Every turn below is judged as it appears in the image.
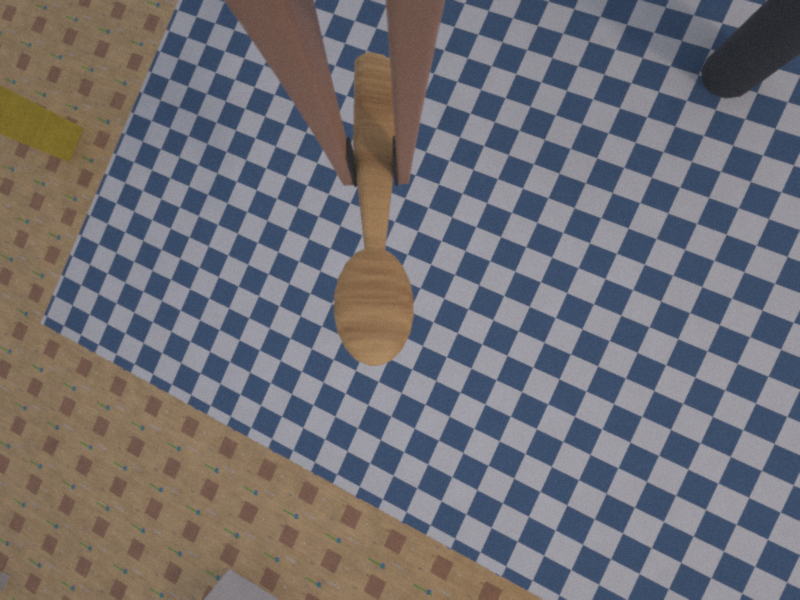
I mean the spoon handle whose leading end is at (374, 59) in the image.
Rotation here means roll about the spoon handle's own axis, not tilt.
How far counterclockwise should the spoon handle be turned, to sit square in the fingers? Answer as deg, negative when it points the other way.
13.8
